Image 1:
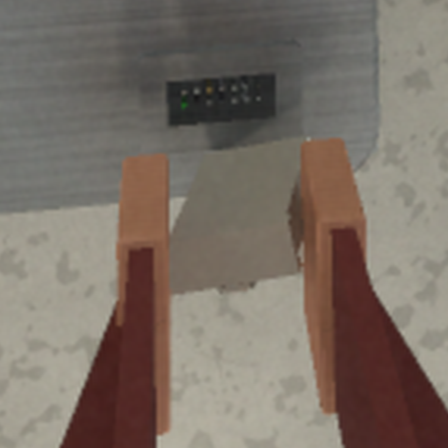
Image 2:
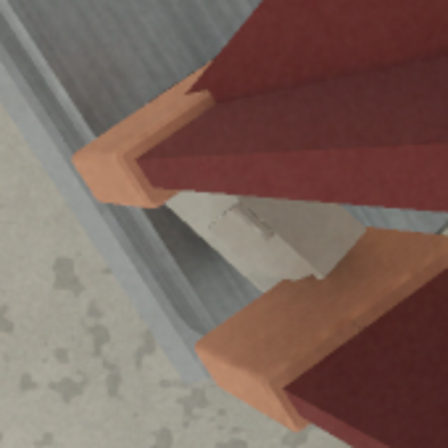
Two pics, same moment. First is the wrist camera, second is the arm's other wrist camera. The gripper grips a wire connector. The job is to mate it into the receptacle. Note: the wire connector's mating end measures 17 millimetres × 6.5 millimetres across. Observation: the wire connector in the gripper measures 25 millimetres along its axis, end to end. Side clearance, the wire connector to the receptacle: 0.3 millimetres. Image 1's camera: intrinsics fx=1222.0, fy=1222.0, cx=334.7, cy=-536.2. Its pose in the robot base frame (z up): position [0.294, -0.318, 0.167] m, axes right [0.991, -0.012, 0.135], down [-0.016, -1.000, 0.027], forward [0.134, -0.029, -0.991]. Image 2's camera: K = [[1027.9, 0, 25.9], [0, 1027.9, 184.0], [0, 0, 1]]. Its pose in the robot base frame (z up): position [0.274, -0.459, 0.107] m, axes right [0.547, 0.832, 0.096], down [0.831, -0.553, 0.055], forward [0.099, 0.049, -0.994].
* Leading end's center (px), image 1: (261, 164)
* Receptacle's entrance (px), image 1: (221, 99)
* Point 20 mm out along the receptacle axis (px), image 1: (227, 164)
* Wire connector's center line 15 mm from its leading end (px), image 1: (242, 218)
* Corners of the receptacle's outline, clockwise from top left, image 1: (166, 82), (275, 73), (276, 117), (167, 127)
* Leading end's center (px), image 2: (229, 229)
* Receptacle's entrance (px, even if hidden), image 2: (242, 157)
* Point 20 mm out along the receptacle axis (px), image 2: (305, 154)
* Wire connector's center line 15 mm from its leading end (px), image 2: (256, 209)
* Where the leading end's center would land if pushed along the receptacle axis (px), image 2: (216, 227)
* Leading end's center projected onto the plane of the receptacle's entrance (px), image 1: (259, 148)

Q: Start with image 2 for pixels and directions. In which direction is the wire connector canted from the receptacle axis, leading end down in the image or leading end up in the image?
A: Down

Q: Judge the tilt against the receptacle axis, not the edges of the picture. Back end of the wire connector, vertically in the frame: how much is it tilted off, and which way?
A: 11.6°, up

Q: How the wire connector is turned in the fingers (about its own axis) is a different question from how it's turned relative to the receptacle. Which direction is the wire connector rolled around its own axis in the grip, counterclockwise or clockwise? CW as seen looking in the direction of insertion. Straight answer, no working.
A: Counterclockwise

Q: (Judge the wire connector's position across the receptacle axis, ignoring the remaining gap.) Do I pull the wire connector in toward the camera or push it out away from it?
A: Push it out away from the camera, 3 mm.

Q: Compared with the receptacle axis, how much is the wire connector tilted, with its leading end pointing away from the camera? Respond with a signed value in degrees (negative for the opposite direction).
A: 8.7

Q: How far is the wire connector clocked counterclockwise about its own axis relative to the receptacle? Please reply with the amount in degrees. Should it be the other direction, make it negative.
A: 11.9

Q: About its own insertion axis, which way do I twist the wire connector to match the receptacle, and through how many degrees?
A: Clockwise, through 11.9 degrees.
